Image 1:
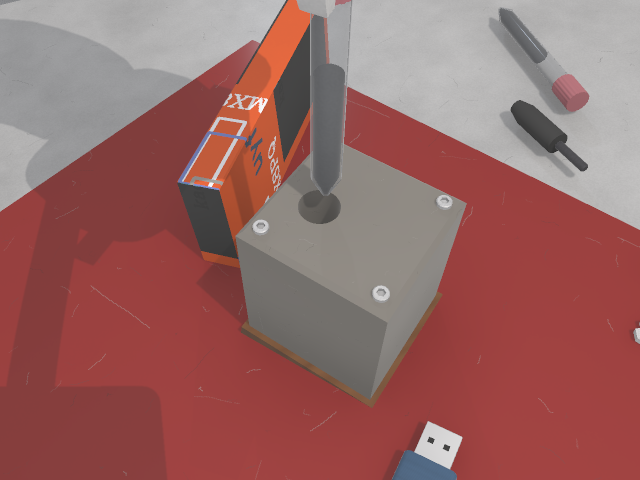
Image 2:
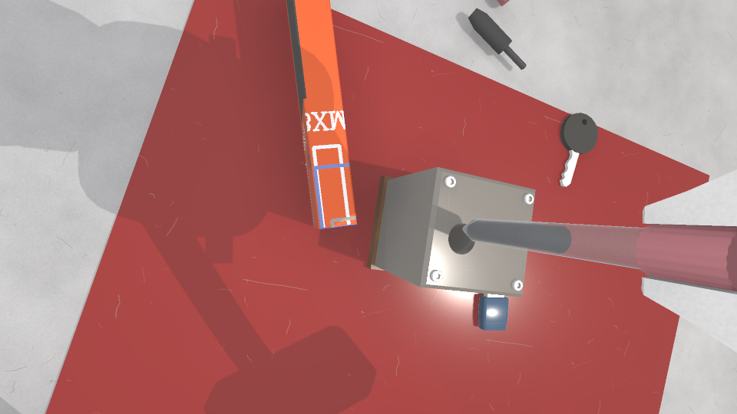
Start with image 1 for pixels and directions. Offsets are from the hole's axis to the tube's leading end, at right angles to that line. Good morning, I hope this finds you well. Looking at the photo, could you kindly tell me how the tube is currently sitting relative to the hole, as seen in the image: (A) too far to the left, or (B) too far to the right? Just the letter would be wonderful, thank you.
B

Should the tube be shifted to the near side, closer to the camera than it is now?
Yes

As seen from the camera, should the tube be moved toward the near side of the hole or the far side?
near

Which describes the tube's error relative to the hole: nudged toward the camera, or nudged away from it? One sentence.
It's nudged away from the camera.
